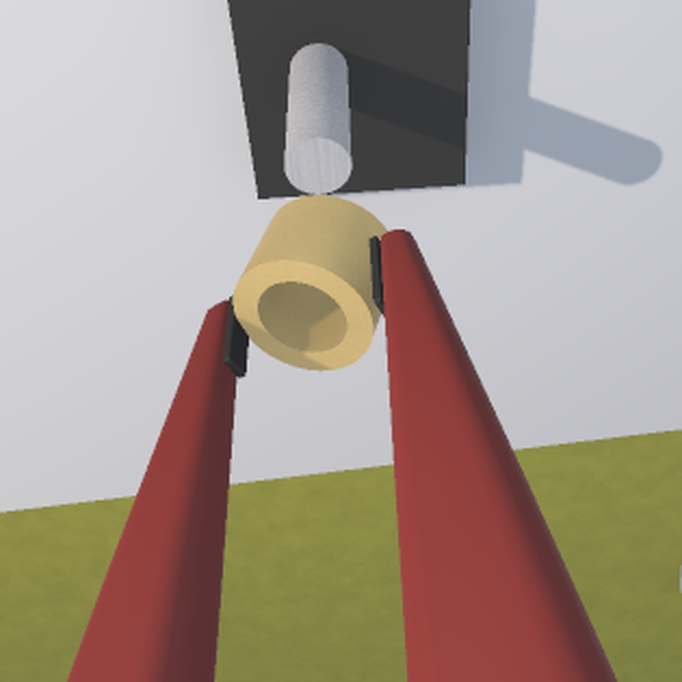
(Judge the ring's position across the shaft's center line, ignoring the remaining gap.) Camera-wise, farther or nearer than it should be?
Farther
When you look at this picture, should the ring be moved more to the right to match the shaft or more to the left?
left
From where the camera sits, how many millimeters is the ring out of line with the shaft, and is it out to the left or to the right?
2.9 mm, to the right
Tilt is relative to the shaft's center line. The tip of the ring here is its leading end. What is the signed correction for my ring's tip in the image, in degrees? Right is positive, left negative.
-16°
